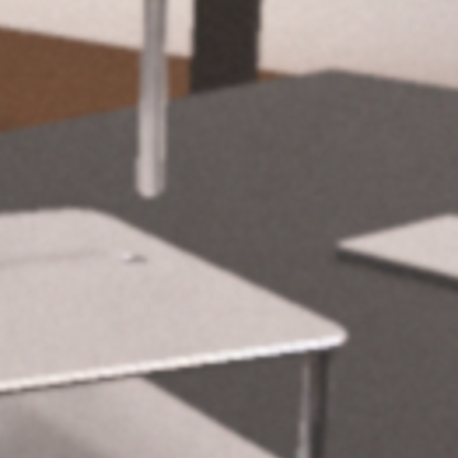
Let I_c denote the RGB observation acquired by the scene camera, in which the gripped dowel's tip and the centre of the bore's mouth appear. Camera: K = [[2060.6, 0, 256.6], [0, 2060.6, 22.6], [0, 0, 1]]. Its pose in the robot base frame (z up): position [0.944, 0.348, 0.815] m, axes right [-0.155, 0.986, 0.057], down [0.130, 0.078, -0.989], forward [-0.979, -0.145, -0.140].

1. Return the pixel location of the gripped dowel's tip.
(150, 193)
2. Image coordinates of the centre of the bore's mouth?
(134, 258)
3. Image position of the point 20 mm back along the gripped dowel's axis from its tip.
(153, 98)
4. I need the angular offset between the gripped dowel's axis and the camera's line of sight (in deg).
72
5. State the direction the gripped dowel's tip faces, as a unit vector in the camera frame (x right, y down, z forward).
[-0.04, 0.97, 0.22]
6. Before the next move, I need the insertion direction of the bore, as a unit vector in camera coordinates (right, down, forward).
[-0.06, 0.99, 0.14]
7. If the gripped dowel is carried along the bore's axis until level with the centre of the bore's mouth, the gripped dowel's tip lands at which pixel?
(147, 247)
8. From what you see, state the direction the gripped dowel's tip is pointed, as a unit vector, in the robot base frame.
[-0.09, 0.00, -1.00]
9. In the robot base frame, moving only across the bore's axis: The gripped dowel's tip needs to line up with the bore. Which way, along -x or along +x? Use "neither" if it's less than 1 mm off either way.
+x
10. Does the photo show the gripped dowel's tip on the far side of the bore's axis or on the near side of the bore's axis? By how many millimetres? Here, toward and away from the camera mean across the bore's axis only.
Can't tell exactly from this view: somewhere between 7.0 mm to the far side and 19.0 mm to the far side. A closer look or another angle would help.
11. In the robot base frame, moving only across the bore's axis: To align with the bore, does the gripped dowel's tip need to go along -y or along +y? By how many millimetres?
0.6 mm -y
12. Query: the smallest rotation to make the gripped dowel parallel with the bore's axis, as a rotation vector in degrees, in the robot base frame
[0, -5, 0]
